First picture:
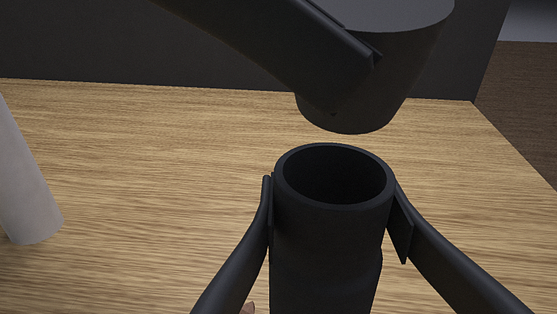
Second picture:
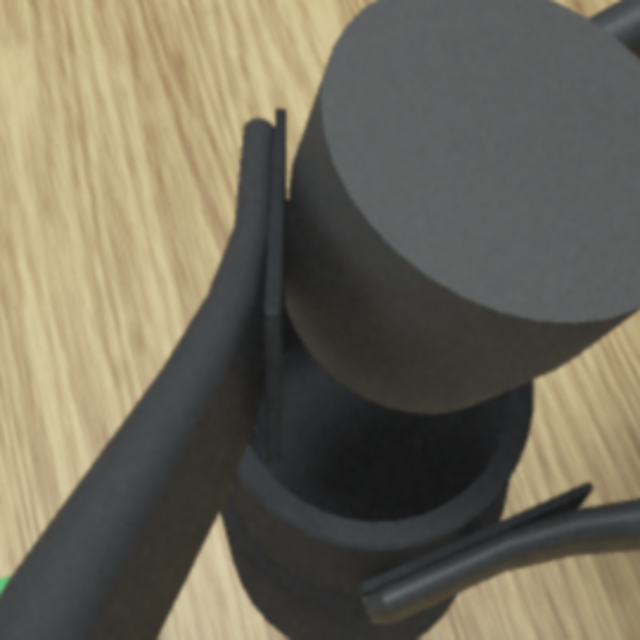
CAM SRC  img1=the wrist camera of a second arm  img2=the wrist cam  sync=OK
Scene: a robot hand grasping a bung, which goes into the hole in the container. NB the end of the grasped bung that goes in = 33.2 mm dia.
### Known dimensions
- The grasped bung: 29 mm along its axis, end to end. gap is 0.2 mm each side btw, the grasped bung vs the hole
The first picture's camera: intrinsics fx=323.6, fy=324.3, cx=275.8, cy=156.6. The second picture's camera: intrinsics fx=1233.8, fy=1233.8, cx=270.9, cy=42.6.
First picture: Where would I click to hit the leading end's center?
x=345, y=100
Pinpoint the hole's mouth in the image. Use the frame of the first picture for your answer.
x=333, y=171
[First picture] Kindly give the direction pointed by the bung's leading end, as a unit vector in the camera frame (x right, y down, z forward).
[0.01, 0.66, 0.75]
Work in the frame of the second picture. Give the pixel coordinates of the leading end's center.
x=406, y=286
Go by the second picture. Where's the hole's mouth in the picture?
x=371, y=376
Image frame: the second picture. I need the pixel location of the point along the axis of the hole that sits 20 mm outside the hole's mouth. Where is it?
x=380, y=318
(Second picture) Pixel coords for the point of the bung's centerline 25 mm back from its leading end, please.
x=499, y=158
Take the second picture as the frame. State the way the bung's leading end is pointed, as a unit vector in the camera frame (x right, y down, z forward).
[-0.24, 0.61, 0.76]
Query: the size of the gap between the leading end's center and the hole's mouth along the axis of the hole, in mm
26 mm
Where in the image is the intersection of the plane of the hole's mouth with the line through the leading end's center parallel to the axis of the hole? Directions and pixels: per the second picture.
x=391, y=365
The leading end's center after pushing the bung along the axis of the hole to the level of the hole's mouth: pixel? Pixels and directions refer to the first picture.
x=335, y=176
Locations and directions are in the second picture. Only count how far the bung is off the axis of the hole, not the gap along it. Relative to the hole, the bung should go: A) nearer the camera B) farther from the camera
A
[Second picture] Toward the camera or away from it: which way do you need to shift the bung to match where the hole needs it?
Toward
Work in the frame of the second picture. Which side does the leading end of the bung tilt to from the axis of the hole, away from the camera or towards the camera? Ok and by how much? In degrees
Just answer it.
Towards, 9°
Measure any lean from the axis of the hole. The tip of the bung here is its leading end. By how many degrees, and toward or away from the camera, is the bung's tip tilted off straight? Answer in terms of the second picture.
9 degrees, toward the camera.
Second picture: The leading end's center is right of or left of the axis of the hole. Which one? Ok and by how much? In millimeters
Right, 2 mm
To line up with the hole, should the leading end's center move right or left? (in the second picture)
Left
